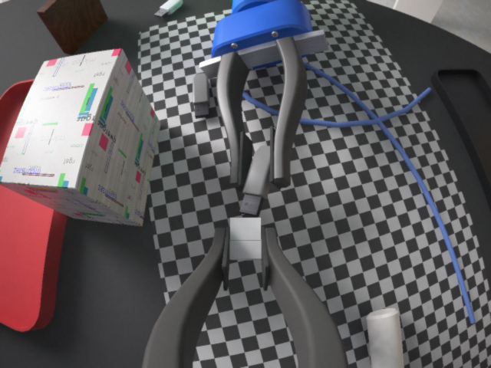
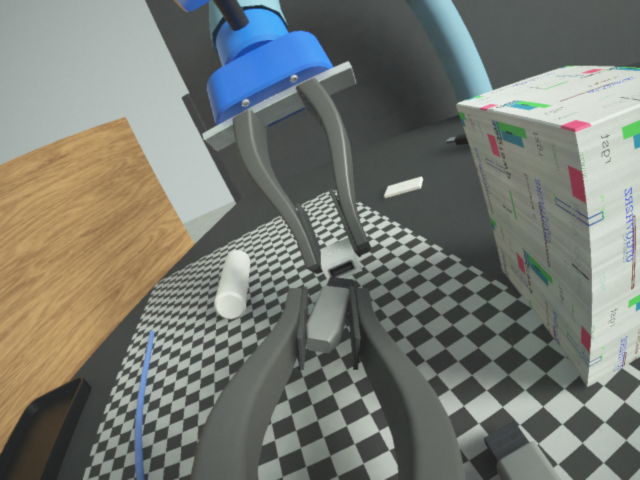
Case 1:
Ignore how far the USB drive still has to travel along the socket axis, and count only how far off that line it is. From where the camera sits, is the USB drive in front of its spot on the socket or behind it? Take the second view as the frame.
behind
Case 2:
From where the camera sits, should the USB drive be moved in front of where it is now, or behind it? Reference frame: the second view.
in front
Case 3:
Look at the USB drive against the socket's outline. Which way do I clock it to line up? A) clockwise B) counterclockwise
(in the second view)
B
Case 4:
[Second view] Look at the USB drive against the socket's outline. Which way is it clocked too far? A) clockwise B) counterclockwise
A
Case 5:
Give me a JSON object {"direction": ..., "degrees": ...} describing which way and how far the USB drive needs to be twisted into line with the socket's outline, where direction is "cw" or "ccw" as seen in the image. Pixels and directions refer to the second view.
{"direction": "ccw", "degrees": 25}
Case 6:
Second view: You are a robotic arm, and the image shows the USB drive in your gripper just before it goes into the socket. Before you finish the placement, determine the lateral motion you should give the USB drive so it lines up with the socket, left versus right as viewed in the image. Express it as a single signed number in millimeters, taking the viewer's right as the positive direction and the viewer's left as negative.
+1 mm
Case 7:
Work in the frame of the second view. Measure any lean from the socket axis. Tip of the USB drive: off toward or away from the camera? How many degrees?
Toward, 4°
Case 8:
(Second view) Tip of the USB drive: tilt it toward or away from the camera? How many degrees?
Away, 4°
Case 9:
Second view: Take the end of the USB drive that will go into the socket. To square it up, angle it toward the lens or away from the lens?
Away from the lens
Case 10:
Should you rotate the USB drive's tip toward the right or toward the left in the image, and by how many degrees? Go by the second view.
Toward the left, 16°
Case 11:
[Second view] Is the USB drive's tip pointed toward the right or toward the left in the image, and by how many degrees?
Toward the right, 16°
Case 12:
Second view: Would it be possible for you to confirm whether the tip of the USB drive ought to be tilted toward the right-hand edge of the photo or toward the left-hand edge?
It ought to be tilted toward the left-hand edge.
